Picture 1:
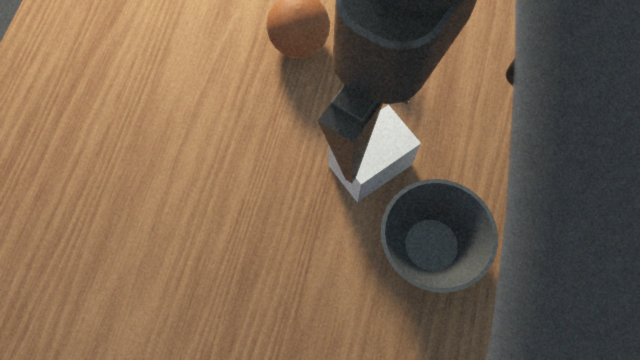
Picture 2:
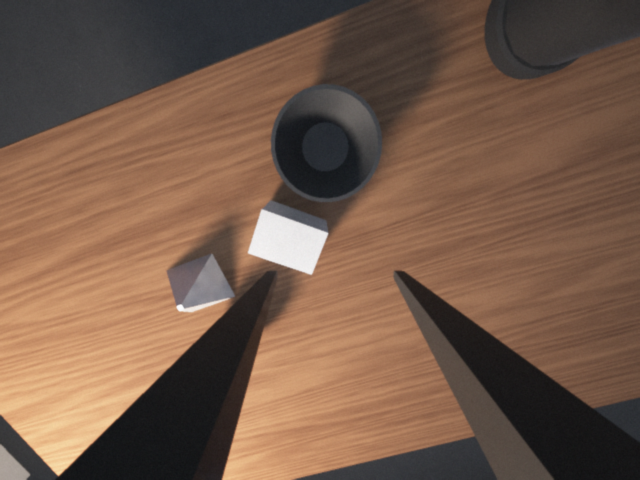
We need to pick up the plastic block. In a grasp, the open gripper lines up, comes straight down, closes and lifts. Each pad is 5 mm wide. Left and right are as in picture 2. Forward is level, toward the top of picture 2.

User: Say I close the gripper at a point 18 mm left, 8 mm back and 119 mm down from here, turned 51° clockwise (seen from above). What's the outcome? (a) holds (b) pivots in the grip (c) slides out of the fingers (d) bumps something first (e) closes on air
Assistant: c
